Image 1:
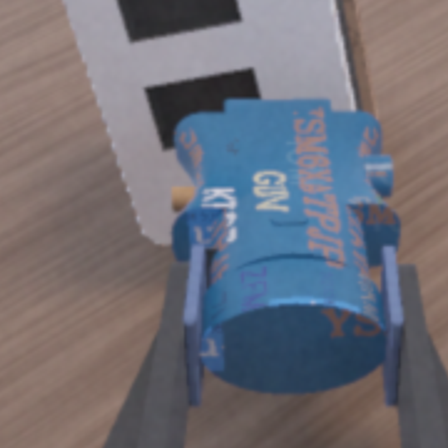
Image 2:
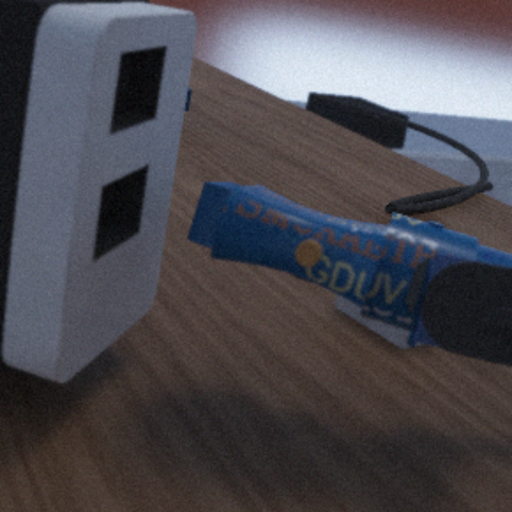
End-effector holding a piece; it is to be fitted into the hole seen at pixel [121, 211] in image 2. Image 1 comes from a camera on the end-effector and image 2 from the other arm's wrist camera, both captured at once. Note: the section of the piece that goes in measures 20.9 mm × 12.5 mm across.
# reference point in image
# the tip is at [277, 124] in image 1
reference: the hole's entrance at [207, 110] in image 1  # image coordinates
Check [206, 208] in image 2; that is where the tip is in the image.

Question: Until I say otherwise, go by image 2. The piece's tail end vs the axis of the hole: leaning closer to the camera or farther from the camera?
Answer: farther
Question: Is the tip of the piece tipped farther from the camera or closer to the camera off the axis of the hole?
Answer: closer
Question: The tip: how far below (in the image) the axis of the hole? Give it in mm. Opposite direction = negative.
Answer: -4.8
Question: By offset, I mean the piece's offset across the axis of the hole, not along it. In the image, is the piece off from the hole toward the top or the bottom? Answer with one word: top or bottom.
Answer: top
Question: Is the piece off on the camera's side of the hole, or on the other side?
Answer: the other side
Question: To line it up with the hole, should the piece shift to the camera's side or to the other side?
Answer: the camera's side
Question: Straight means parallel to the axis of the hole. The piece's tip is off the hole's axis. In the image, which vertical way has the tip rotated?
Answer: Up
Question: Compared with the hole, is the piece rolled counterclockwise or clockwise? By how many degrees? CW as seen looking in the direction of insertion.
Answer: 12 degrees clockwise
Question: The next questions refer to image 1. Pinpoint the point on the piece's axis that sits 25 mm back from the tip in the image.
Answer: [283, 197]
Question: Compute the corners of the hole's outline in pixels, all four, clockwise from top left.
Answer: [145, 88], [252, 68], [267, 130], [164, 149]
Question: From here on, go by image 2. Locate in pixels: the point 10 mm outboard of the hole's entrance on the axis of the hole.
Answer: [168, 223]
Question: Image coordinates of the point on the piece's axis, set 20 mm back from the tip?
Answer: [296, 238]
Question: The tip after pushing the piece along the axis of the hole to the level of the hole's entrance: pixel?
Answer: [150, 194]
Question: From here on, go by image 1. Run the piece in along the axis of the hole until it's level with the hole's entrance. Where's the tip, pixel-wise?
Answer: [278, 96]
